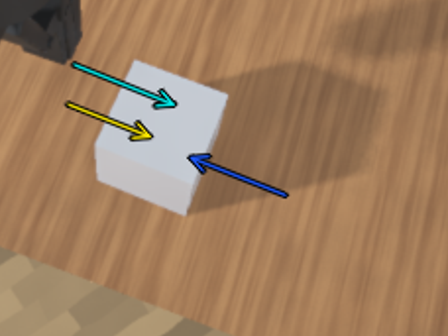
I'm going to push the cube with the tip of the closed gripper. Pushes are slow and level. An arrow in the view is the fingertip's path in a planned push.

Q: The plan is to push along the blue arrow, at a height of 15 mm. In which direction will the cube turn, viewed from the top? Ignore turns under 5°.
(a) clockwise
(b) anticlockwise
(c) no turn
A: c
